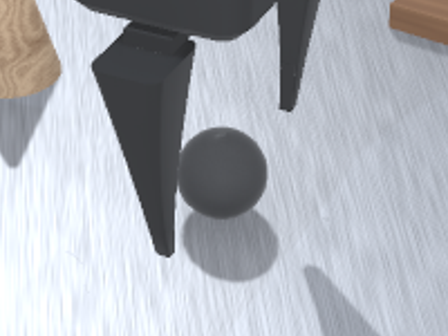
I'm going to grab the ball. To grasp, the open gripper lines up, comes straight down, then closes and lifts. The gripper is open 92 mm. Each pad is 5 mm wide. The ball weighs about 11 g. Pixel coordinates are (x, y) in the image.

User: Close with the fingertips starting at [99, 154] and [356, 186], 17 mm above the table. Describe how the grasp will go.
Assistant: It's held firmly, and lifts cleanly.
